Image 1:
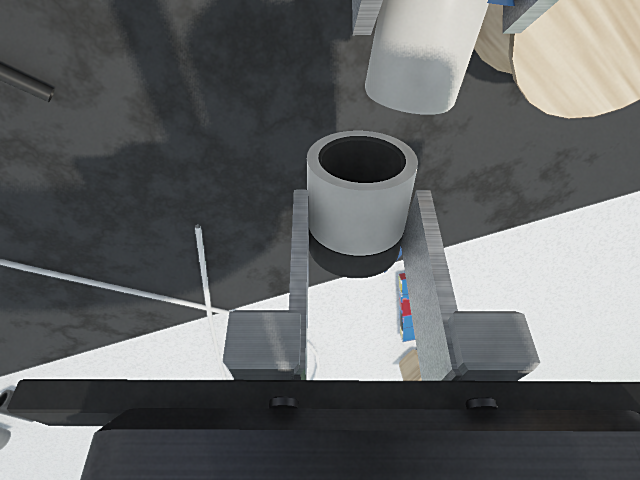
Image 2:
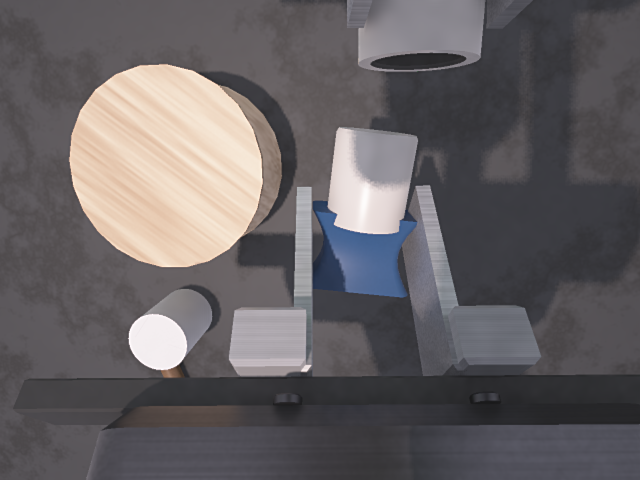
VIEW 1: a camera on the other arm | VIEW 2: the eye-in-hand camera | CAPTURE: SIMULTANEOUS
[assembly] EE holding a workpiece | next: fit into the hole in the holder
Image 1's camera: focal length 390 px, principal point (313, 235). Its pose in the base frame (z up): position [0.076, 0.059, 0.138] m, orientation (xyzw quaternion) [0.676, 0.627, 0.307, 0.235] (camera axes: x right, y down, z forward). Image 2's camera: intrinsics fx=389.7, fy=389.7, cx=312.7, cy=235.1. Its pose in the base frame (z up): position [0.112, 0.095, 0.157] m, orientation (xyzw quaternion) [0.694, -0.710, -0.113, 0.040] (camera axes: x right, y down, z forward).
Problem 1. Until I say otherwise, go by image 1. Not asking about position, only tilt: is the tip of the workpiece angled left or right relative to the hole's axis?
Left

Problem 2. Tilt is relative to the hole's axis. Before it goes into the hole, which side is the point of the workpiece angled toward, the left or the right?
It's angled toward the left.

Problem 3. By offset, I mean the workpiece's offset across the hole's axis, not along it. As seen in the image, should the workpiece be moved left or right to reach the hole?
Left

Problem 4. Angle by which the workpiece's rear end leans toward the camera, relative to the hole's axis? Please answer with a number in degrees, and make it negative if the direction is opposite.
-5

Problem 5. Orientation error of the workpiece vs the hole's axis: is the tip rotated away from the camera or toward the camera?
Toward

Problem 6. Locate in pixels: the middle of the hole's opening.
(361, 157)

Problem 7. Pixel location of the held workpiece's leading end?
(408, 97)

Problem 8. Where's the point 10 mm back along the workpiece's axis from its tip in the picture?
(421, 48)

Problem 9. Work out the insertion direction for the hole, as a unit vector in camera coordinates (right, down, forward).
[0.00, 0.73, 0.69]

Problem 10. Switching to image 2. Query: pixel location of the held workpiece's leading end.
(377, 131)

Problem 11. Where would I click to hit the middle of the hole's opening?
(416, 62)

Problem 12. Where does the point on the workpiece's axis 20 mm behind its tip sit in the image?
(365, 211)

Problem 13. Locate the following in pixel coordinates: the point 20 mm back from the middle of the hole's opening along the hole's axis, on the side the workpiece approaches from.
(412, 150)

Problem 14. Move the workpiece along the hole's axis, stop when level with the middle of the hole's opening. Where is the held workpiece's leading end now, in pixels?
(379, 62)

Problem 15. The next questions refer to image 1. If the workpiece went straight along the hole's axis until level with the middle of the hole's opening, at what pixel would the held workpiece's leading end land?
(397, 158)
